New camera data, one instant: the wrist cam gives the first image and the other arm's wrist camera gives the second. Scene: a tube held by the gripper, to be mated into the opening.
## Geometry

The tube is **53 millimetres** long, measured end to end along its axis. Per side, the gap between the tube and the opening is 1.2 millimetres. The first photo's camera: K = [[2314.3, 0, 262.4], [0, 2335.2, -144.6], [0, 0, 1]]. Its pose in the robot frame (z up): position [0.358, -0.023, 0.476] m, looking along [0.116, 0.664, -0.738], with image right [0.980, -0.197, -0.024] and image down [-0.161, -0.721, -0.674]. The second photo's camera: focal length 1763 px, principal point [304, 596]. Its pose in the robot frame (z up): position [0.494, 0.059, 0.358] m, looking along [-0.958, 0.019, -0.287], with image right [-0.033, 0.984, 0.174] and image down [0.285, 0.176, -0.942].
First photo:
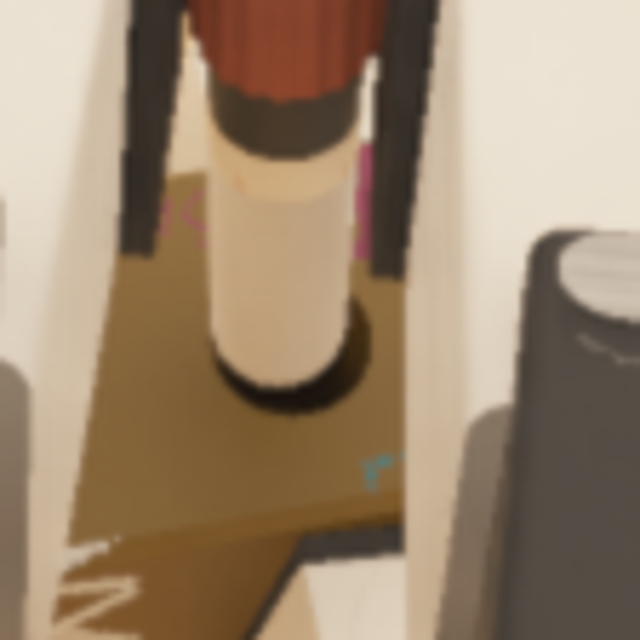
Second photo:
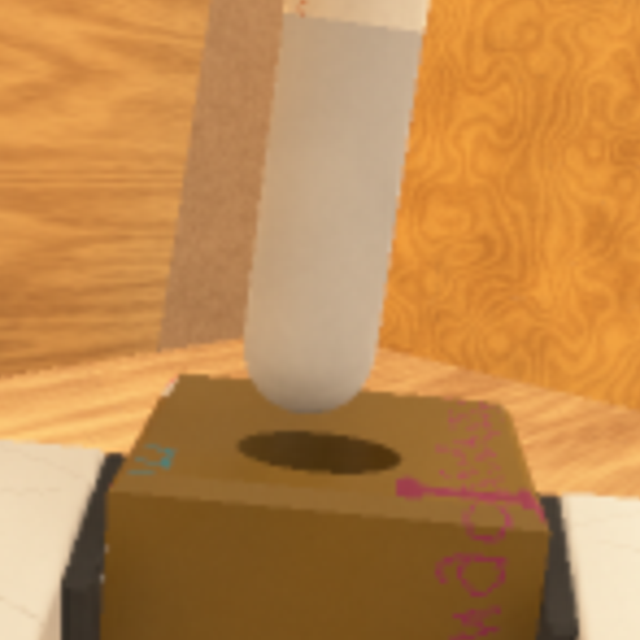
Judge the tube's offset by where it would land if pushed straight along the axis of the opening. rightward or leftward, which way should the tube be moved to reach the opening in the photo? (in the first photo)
rightward
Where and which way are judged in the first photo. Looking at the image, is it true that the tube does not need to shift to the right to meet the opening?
No
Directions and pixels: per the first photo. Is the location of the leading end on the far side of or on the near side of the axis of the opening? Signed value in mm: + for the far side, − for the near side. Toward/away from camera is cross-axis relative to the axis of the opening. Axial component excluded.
-2
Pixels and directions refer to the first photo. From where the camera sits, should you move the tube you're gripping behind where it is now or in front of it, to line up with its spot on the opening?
Behind
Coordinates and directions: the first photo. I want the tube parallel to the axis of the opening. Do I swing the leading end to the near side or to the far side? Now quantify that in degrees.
3 degrees to the far side
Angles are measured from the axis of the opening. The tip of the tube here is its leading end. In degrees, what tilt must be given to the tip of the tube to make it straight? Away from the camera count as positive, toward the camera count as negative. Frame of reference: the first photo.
+3°
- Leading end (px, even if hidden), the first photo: [277, 348]
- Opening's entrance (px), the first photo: [291, 339]
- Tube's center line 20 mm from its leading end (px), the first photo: [281, 191]
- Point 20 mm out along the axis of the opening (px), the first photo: [302, 197]
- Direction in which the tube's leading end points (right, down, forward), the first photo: [-0.01, 0.65, 0.76]
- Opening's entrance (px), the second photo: [319, 451]
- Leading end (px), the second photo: [300, 410]
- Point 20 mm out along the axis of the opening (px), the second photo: [346, 157]
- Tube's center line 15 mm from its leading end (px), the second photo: [330, 193]
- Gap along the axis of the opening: 2 mm
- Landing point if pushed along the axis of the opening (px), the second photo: [297, 444]
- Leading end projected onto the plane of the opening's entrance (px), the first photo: [275, 363]
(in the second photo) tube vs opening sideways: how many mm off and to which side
2 mm, left
